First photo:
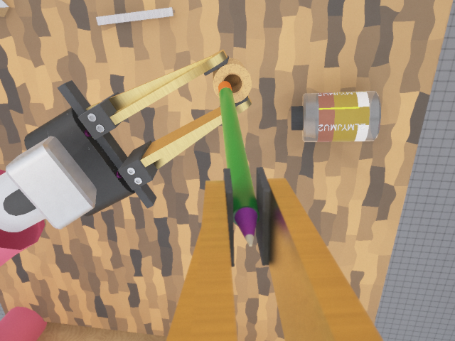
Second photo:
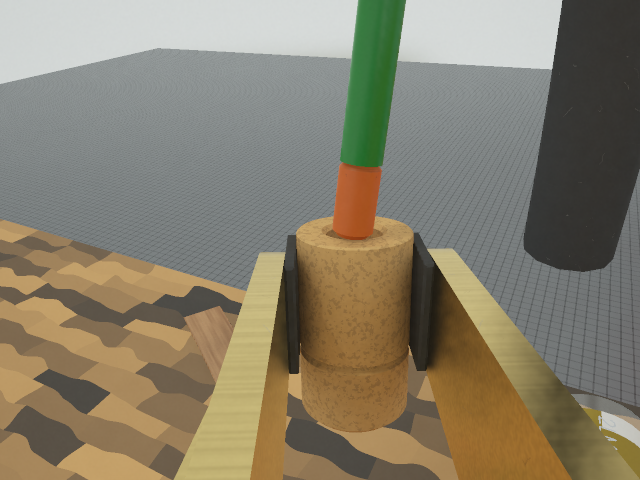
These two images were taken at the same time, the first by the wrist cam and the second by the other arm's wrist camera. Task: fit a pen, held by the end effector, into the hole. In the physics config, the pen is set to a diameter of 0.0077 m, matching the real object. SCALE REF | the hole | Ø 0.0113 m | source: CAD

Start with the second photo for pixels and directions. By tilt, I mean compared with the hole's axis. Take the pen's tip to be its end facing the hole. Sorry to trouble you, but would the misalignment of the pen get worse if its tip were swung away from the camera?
Yes

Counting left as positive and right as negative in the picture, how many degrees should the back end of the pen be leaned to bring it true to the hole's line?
7°

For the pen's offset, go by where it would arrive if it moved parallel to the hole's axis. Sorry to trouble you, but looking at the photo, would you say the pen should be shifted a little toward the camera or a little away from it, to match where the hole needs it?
away
